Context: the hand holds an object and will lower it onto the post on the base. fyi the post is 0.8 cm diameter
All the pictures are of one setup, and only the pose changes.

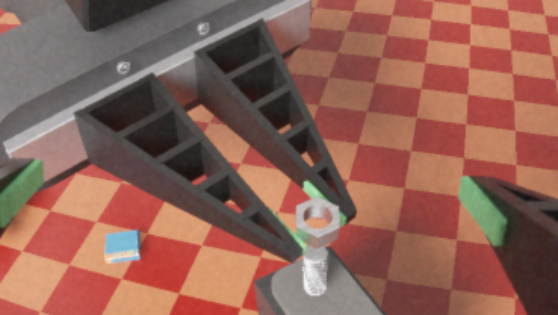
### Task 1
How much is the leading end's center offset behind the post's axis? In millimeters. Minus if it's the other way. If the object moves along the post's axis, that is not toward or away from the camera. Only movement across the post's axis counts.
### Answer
+2
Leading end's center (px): [316, 229]
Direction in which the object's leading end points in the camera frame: [0.00, 0.69, 0.73]
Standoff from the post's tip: 10 mm

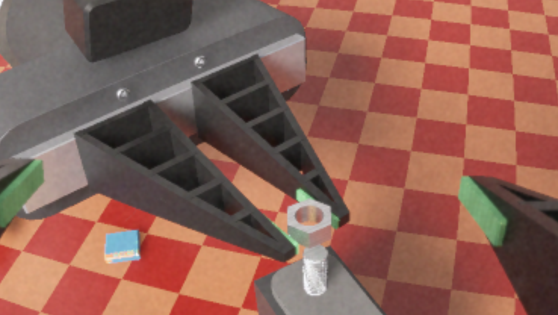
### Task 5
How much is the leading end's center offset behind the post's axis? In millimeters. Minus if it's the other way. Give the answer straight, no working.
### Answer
0
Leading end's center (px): [309, 231]
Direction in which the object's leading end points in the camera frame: [0.05, 0.82, 0.57]
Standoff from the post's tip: 11 mm

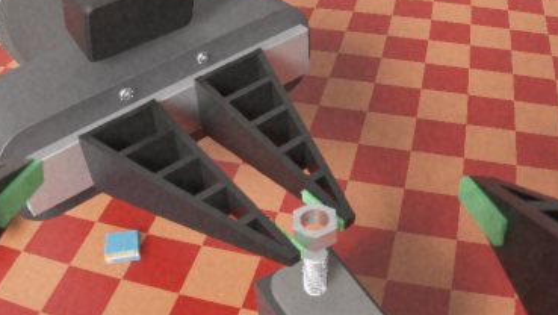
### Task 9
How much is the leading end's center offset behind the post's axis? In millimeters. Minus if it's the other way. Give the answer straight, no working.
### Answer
0
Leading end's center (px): [314, 234]
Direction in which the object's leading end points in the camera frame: [0.07, 0.78, 0.62]
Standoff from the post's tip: 9 mm
